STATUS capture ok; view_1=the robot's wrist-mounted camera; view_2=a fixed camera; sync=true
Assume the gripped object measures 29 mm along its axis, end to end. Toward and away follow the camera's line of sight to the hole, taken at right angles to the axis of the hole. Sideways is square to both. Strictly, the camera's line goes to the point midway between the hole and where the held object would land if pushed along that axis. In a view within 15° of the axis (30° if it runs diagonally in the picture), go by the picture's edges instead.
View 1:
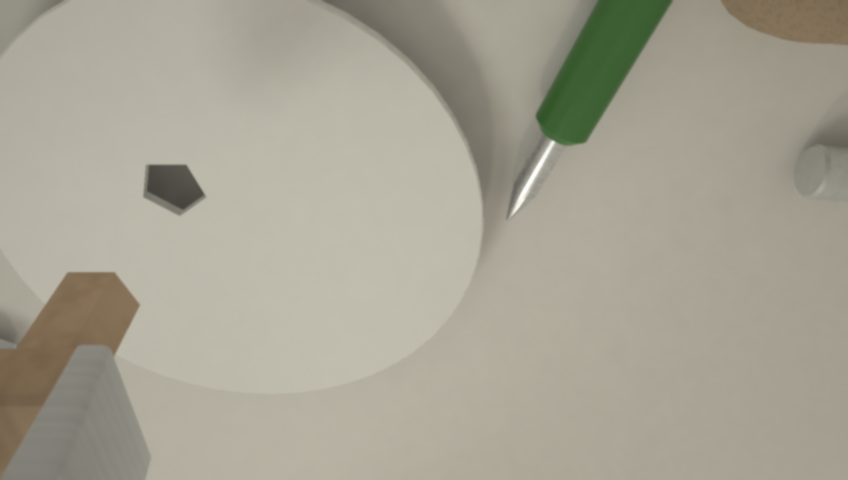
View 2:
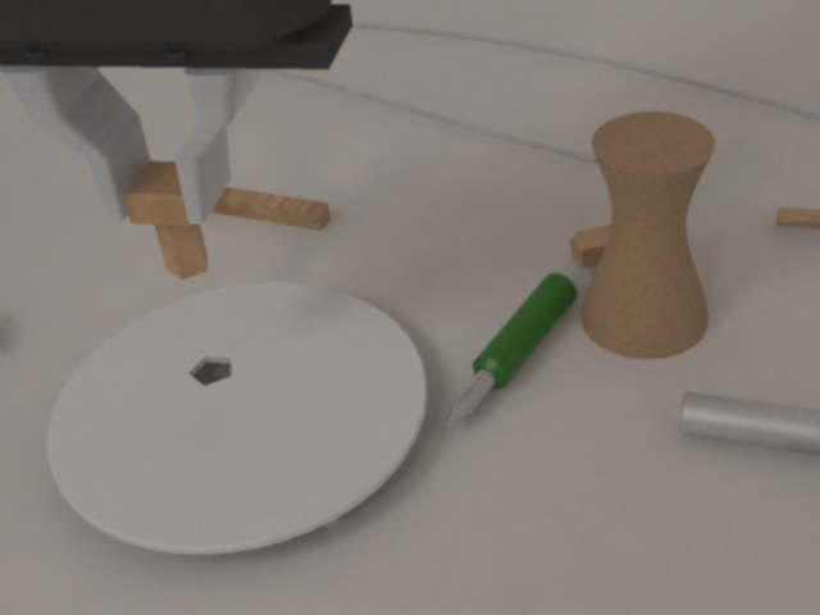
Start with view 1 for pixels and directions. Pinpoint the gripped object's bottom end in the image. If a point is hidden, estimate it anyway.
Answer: [102, 292]
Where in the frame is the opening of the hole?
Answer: [172, 188]
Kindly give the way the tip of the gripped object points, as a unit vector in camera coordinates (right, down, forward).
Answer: [0.00, -0.60, 0.80]
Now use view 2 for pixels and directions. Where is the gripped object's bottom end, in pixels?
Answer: [189, 268]
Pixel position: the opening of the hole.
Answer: [212, 369]
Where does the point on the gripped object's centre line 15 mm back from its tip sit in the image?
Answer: [178, 222]
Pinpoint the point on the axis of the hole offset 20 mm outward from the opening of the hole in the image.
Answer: [198, 316]
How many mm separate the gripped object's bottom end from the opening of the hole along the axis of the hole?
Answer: 35.1 mm
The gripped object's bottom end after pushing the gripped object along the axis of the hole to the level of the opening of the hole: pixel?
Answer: [214, 364]
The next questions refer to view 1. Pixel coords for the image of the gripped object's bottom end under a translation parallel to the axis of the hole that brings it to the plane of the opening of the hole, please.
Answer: [169, 178]
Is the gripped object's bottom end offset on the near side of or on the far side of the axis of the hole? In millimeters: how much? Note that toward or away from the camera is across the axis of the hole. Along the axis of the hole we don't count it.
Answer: 1.9 mm to the near side
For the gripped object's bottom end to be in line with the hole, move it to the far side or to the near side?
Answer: far side
